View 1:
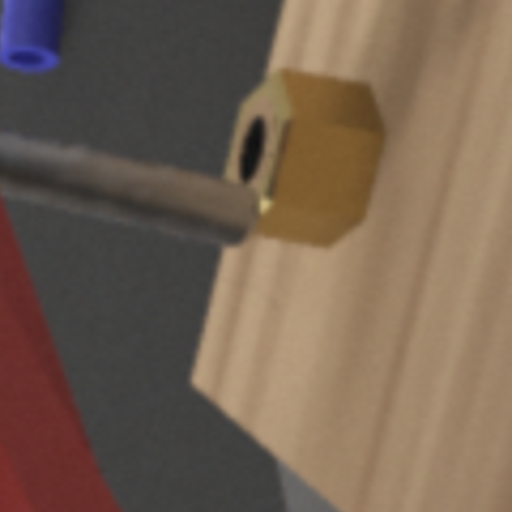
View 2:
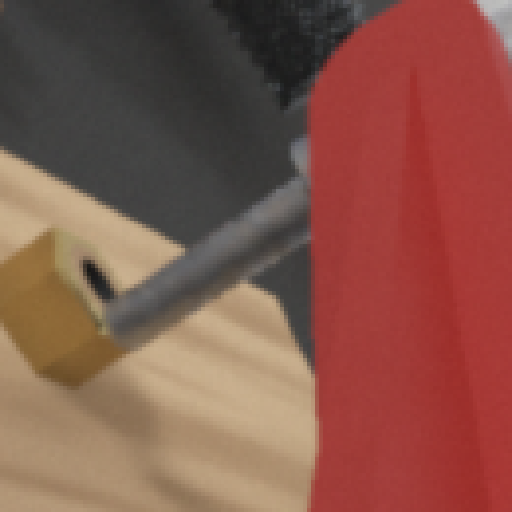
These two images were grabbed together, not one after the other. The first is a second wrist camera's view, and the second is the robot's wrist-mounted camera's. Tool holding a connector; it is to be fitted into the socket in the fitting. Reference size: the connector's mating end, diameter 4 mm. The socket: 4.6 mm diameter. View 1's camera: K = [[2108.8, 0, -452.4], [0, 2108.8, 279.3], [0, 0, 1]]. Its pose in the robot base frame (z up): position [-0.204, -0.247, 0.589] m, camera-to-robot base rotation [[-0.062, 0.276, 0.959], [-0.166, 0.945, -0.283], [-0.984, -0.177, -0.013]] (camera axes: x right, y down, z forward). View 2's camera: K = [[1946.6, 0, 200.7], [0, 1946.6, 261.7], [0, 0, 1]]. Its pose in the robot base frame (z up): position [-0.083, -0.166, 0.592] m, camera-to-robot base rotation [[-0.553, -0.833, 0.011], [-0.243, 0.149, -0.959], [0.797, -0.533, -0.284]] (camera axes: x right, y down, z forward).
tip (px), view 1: (251, 218)
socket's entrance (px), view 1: (253, 149)
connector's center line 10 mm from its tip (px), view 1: (94, 183)
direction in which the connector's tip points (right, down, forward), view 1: [0.98, 0.22, 0.01]
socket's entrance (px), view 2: (99, 284)
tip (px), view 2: (113, 332)
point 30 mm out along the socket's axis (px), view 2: (438, 55)
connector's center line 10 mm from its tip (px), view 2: (229, 256)
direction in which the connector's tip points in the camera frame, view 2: [-0.81, 0.53, 0.24]
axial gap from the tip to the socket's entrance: 1.0 mm
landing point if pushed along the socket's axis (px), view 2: (102, 340)
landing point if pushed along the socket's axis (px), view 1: (268, 221)

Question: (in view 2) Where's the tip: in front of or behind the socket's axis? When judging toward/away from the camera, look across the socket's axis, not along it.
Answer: in front

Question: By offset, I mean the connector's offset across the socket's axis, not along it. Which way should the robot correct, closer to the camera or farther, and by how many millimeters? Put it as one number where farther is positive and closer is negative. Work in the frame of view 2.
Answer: +6.2 mm

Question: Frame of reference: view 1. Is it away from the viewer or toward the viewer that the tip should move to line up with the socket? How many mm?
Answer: away, 5.6 mm

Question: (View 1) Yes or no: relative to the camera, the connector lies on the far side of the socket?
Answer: No
